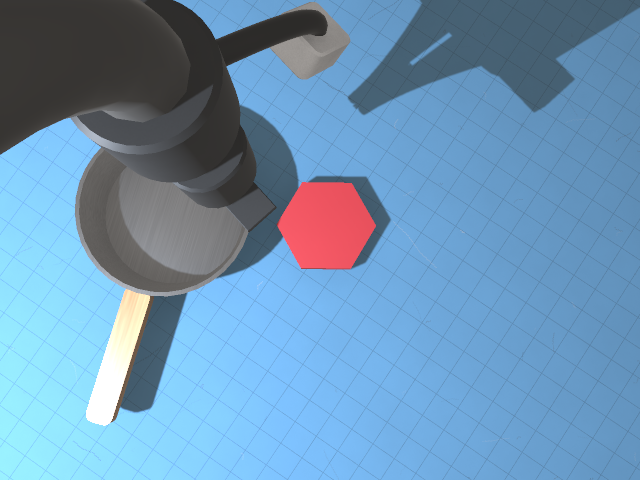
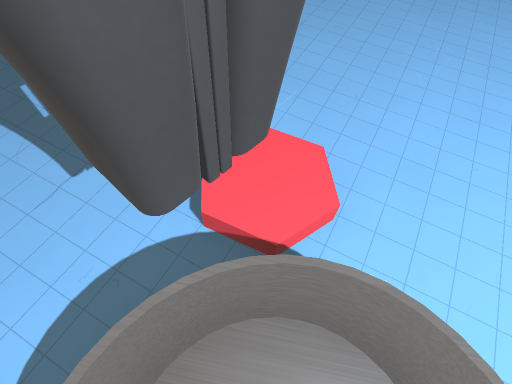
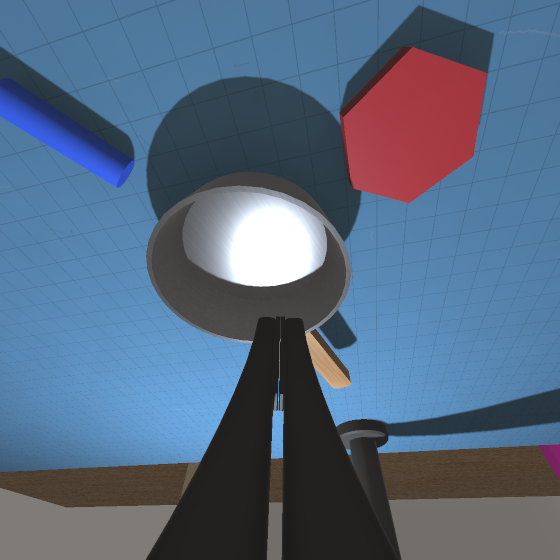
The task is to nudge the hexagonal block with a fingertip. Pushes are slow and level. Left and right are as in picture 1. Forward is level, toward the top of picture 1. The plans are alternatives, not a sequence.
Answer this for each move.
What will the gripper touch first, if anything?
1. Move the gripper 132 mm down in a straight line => The pan
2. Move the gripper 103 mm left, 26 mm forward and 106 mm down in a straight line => The pan
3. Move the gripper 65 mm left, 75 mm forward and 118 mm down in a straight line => The pan
